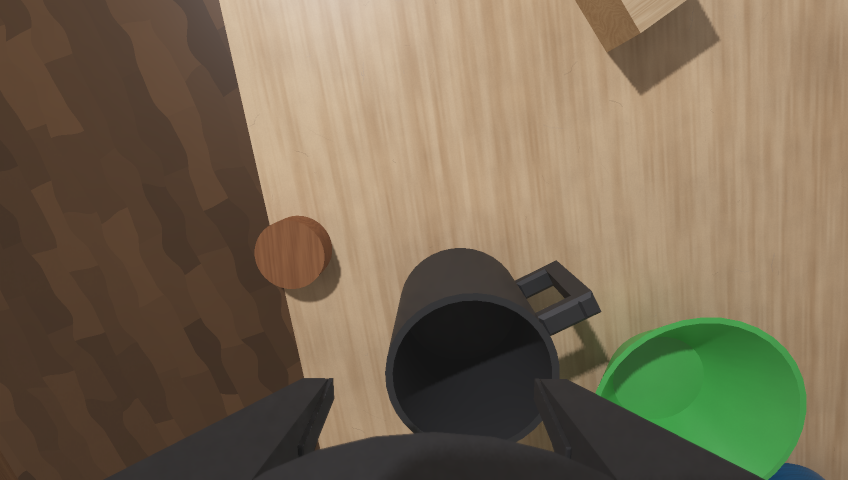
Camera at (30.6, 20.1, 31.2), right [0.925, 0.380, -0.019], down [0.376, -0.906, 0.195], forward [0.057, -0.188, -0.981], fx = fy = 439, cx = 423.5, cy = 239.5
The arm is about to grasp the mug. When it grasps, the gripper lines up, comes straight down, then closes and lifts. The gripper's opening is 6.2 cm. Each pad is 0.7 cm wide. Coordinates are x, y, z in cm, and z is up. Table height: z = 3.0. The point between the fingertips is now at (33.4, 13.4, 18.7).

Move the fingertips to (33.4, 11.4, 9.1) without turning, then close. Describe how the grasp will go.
It's held firmly, and lifts cleanly.

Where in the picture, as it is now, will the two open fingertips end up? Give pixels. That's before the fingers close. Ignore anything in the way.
(360, 325) and (476, 325)

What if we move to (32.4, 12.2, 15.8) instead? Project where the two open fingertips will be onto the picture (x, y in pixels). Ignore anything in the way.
(313, 367) and (476, 368)

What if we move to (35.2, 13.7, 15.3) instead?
(397, 353) and (558, 353)

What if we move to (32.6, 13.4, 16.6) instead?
(325, 348) and (498, 348)

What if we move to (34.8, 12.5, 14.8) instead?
(378, 370) and (532, 370)

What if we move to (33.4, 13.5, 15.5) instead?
(351, 343) and (513, 343)

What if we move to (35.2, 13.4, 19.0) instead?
(385, 413) and (589, 414)
